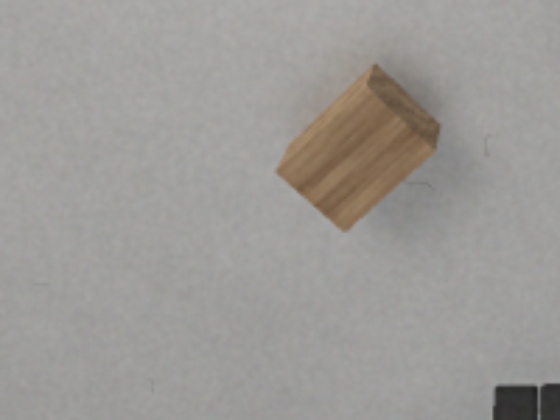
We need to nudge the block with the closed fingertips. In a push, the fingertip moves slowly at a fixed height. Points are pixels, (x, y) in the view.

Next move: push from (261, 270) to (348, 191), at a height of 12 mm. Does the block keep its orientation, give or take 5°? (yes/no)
no
